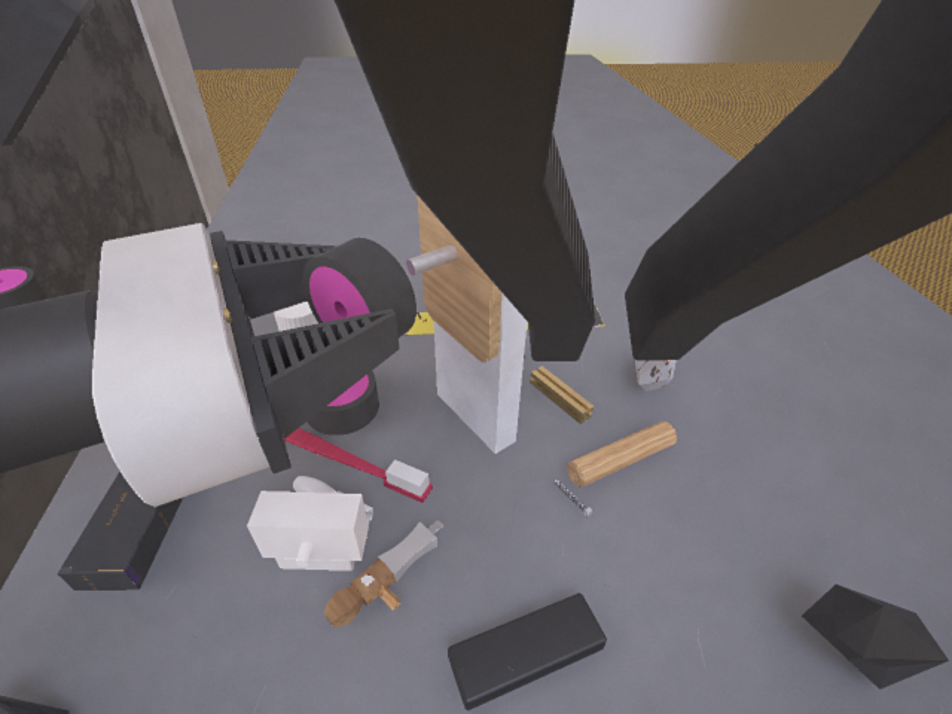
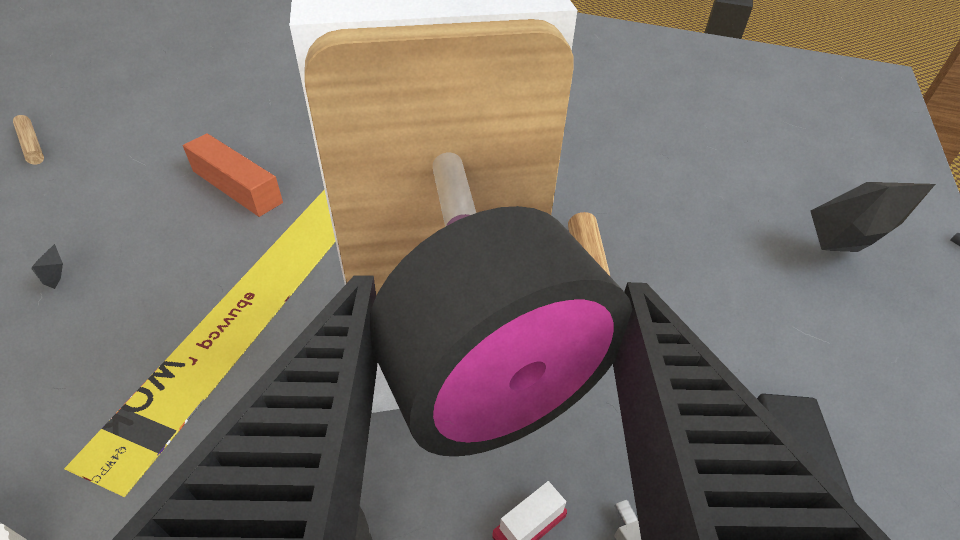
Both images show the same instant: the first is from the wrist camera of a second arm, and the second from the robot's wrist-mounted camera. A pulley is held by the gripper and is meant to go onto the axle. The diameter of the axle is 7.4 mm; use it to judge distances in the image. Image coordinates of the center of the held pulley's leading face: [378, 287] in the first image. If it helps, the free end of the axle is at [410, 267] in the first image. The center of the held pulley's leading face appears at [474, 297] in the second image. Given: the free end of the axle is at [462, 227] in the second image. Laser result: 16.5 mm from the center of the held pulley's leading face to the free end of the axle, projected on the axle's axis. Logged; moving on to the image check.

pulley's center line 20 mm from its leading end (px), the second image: [523, 370]
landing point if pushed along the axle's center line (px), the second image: [461, 242]
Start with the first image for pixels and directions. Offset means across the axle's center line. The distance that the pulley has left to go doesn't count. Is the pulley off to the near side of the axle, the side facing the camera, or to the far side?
far
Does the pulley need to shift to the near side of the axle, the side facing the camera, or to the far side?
near
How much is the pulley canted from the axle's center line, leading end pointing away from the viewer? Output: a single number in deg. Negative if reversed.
14
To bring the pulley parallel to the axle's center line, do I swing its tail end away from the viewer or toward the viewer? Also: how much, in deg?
away, 14°
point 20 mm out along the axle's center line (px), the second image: [479, 295]
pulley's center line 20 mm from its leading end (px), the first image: [343, 308]
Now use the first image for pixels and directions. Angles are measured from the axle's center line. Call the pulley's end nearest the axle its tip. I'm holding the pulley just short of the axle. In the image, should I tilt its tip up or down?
Down
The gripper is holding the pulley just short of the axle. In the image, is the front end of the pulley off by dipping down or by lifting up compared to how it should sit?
up
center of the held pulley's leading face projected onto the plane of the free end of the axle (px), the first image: [410, 275]
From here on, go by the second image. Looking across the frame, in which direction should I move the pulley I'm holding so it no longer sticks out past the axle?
To the right.
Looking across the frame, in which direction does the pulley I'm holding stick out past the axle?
To the left.
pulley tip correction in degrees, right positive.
16
